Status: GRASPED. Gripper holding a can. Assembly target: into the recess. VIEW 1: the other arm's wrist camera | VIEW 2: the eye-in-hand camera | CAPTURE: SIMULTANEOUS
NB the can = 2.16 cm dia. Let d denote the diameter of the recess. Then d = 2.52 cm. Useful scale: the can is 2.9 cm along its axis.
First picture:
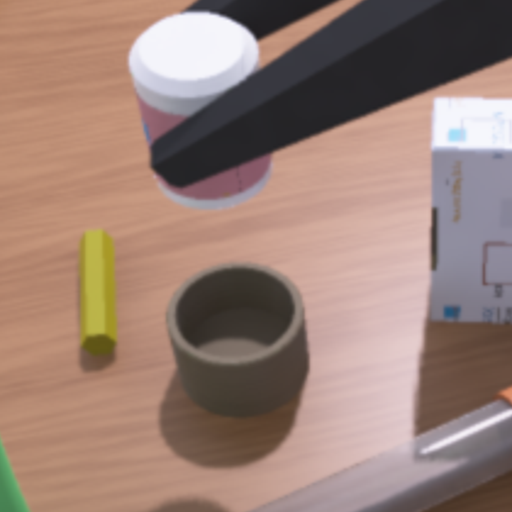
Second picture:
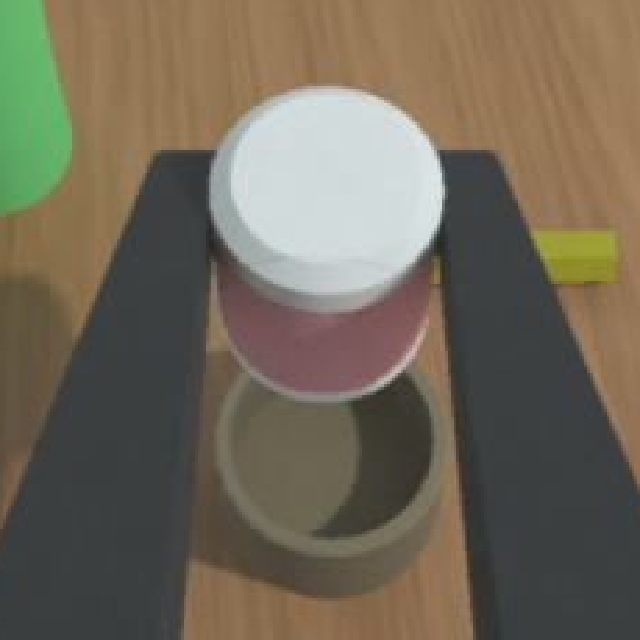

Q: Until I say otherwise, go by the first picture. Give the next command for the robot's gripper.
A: It's lined up and straight, so slide it straight in.

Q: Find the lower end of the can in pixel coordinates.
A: (215, 176)

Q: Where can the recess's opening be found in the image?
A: (234, 311)

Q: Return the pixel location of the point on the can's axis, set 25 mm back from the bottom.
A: (195, 65)

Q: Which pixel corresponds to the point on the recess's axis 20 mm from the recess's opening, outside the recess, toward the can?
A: (223, 243)

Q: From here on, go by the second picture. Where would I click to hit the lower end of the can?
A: (323, 311)

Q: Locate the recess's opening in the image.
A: (331, 436)

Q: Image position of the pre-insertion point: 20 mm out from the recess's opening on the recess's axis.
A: (332, 373)

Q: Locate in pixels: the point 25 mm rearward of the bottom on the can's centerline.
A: (326, 197)

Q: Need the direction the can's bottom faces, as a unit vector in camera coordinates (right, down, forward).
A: [-0.01, 0.58, 0.81]

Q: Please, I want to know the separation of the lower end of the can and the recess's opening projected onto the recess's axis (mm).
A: 38.6 mm

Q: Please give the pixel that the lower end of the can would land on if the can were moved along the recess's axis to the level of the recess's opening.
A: (322, 443)

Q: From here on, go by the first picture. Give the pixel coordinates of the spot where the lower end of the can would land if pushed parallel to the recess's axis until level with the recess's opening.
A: (239, 314)
